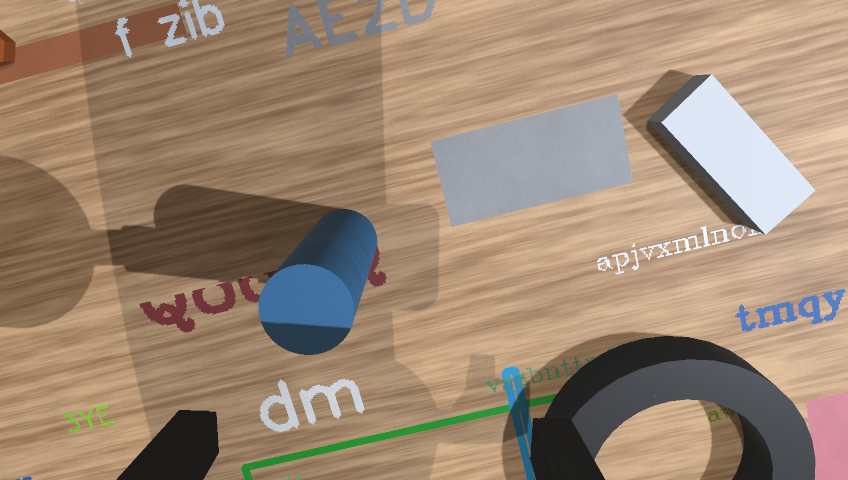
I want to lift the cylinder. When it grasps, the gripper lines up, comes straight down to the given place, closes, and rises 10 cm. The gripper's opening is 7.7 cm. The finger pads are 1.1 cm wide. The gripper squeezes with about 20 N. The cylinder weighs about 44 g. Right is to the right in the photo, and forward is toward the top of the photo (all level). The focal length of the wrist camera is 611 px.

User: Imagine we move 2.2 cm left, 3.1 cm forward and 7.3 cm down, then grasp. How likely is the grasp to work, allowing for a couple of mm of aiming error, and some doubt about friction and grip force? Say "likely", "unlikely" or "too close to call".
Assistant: too close to call
